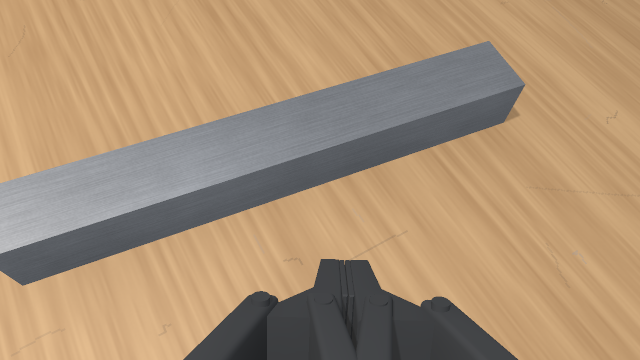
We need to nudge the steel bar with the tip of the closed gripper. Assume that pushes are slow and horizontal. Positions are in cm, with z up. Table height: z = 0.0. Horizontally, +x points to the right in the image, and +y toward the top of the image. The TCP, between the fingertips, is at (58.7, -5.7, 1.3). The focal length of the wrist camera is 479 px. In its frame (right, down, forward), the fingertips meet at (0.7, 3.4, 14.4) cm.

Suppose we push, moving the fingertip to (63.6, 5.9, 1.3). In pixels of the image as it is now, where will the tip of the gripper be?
(448, 30)

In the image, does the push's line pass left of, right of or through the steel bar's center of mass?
Right of it

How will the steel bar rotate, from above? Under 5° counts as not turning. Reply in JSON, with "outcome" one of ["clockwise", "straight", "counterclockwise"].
{"outcome": "counterclockwise"}

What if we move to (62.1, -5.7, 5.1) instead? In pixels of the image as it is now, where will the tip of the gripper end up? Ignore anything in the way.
(499, 241)

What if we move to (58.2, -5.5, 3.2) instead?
(327, 262)
